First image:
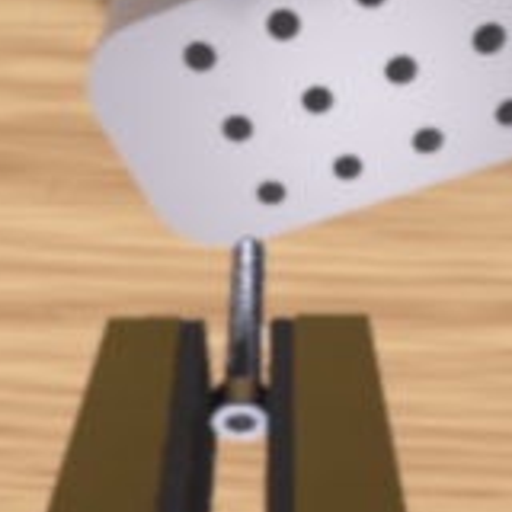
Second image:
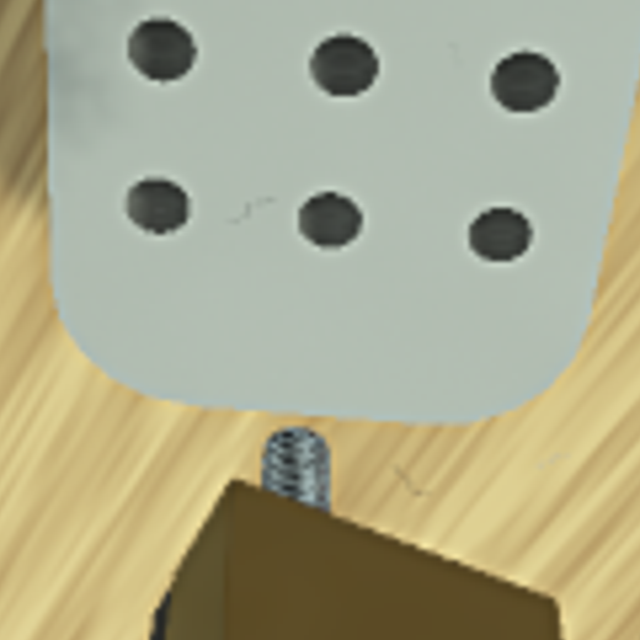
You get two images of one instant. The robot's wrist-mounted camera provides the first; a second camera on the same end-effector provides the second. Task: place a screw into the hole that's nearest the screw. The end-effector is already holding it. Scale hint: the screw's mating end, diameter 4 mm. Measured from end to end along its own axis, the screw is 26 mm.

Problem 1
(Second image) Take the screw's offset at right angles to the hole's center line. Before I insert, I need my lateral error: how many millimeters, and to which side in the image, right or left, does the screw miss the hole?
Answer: 1.4 mm, left
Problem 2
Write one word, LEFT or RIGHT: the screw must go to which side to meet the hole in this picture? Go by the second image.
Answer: RIGHT
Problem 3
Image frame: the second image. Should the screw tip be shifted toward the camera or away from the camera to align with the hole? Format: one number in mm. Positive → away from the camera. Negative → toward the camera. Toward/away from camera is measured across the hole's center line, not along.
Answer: +3.7
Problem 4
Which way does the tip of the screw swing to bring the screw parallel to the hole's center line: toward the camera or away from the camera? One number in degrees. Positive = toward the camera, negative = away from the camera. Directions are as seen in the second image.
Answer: -1
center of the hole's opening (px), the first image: (237, 128)
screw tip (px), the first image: (249, 248)
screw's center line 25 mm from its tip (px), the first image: (240, 418)
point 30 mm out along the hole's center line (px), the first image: (226, 266)
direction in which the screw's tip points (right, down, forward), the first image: [0.01, -0.70, 0.72]
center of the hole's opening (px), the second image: (329, 220)
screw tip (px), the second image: (296, 450)
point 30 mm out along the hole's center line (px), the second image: (317, 498)
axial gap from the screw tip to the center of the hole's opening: 30.1 mm
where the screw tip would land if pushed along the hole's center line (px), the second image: (312, 173)
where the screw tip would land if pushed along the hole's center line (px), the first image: (257, 111)
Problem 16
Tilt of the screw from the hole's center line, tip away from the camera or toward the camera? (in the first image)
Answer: toward
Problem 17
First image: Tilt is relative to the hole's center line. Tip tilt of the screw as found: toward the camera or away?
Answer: As found, the tip is tilted 2° toward the camera.
